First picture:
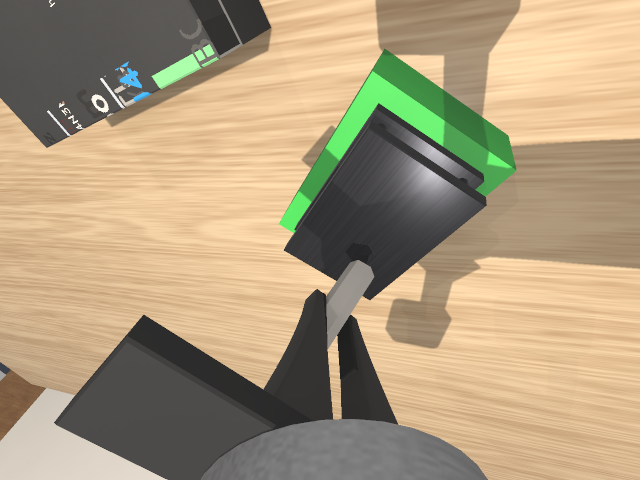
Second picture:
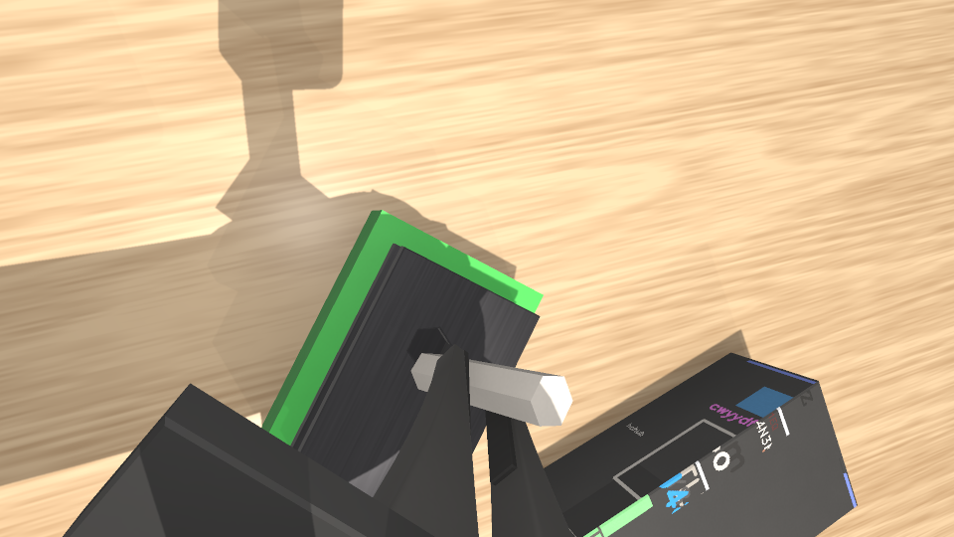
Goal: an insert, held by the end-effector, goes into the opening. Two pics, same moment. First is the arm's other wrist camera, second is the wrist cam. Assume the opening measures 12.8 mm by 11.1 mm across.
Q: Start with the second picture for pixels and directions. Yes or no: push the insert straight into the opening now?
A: No. Swing the insert's rear end 17° left and 7° down in the image, pivoting on its tip. Roll it 12° counterclockwise, as seen from its rear end. Shift the insert 2.9 mm right and 3.5 mm up in the image. Then slide it straight in.

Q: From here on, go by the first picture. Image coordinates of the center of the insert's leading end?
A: [362, 269]

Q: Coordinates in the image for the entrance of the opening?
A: [359, 254]

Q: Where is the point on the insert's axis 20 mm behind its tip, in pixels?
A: [335, 308]

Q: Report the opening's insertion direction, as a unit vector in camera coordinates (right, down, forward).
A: [0.27, -0.65, 0.71]

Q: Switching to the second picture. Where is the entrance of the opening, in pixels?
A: [429, 347]

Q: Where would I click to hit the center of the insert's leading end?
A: [428, 371]

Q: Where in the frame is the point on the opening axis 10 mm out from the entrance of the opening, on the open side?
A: [437, 356]

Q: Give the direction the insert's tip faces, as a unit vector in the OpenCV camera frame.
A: [-0.54, 0.04, 0.84]

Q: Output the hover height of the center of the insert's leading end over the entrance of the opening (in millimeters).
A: 11.7 mm

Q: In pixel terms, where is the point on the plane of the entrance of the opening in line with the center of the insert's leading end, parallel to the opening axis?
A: [420, 360]

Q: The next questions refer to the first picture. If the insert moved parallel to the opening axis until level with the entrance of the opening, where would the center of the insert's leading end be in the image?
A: [367, 249]
